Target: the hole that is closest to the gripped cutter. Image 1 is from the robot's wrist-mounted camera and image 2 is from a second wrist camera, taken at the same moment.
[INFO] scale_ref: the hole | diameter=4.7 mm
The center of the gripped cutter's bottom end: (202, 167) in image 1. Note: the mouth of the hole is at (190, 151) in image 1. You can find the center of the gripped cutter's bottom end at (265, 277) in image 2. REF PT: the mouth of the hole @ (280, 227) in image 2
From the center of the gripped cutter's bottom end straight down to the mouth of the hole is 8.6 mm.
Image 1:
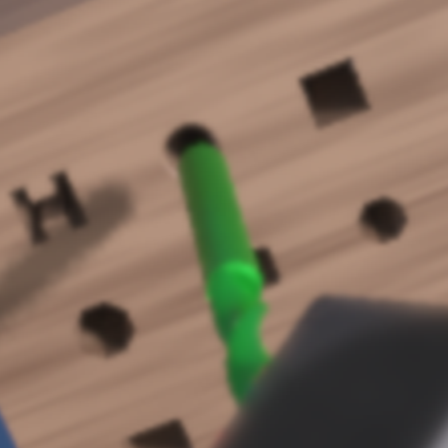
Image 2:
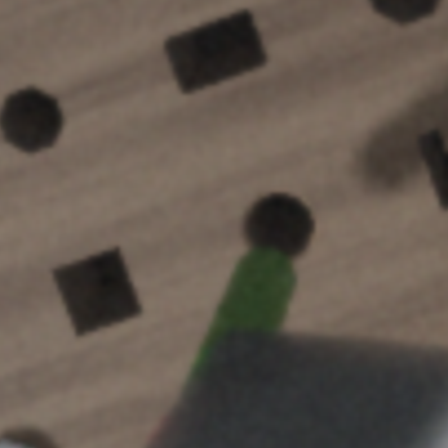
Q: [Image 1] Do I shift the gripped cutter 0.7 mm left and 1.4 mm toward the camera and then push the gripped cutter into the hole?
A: Not yet. That move goes the wrong way. Shift the gripped cutter 0.7 mm left and 1.4 mm away from the camera. Then push it straight in.
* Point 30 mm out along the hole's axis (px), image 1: (215, 279)
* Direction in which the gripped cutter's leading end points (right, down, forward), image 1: [-0.12, -0.45, 0.89]
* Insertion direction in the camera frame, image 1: [-0.10, -0.44, 0.89]
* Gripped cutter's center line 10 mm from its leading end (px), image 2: (251, 314)
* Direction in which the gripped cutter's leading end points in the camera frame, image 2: [0.12, -0.31, 0.94]
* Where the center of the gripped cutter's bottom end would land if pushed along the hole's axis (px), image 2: (273, 248)
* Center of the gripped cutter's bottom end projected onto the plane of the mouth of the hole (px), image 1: (195, 135)

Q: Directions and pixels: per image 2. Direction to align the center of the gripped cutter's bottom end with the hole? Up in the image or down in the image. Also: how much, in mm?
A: Up, 1.5 mm
